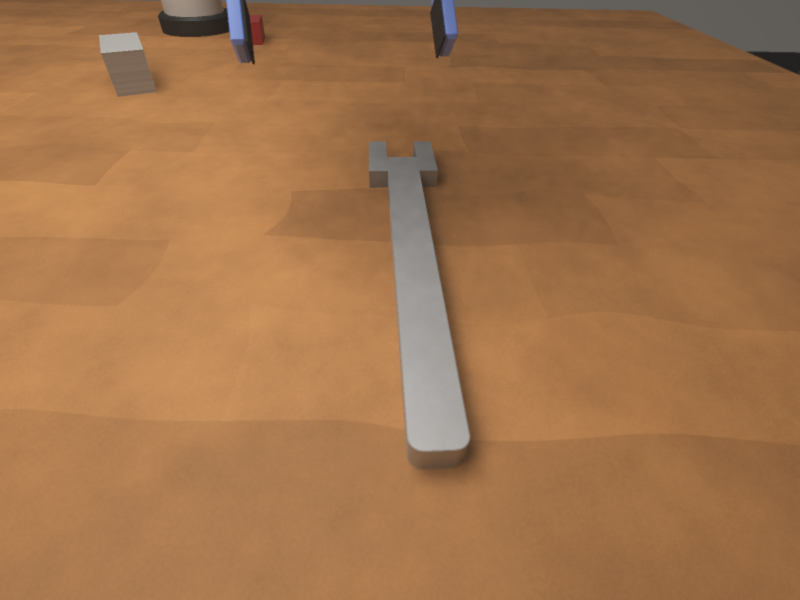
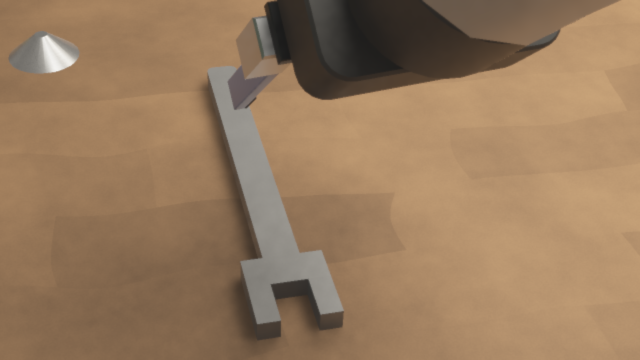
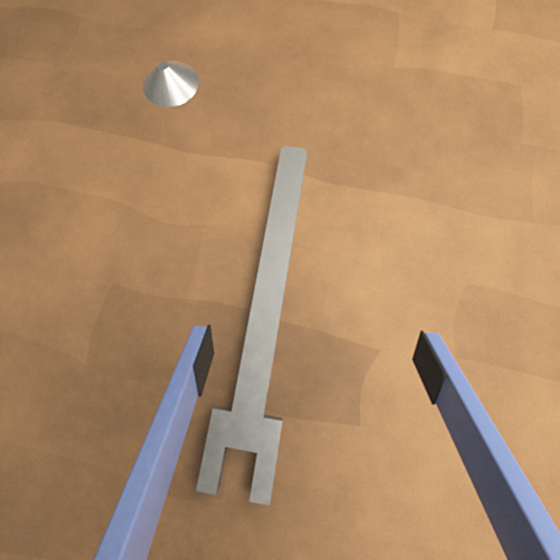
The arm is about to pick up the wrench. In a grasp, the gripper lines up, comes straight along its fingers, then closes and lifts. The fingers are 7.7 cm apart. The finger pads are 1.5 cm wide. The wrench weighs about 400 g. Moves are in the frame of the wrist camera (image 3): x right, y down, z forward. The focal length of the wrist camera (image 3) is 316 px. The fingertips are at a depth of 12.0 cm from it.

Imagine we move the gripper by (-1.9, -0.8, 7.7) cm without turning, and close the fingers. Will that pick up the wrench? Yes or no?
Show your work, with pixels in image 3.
Open fingertips: (207, 303) and (331, 307)
Their height above the table: 1.2 cm
Way in: clear.
The fingers overlap it by 0.6 cm from their tips.
Width at the pads: 1.9 cm
Once gripped, the pads press on it about 10° from head-on.
Weight: about 400 g
Center of mass: (265, 316)
The pads can hold that.
Answer: Yes

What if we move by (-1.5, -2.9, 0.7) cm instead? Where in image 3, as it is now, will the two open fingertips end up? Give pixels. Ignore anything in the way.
(178, 265) and (370, 269)

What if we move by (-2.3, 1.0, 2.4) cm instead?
(173, 350) and (341, 355)

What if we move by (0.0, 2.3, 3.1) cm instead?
(226, 375) and (387, 380)

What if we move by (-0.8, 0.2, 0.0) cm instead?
(193, 344) and (395, 350)

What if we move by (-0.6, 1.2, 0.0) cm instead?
(198, 370) and (400, 376)

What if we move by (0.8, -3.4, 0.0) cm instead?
(232, 251) and (436, 256)

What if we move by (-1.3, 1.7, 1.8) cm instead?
(192, 369) and (368, 375)

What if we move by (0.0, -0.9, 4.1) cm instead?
(229, 307) and (381, 311)
